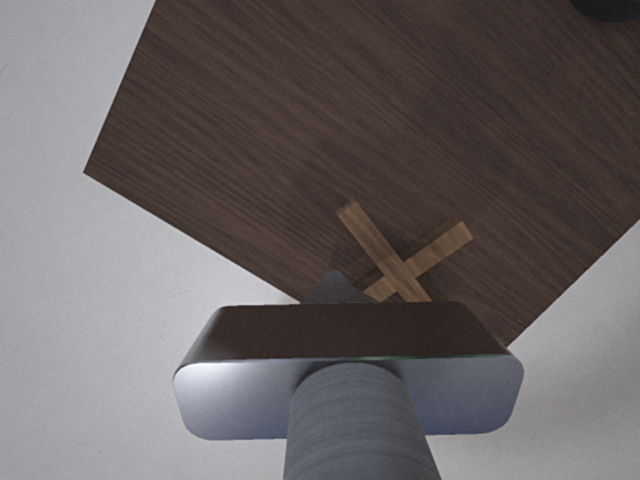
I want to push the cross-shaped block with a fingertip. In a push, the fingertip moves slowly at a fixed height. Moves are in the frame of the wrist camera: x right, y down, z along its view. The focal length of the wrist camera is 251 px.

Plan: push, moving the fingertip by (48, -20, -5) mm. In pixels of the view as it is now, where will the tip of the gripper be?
(403, 246)

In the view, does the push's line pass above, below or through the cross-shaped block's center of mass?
Above it

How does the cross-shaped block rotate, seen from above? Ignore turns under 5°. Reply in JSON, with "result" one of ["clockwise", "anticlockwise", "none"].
{"result": "clockwise"}
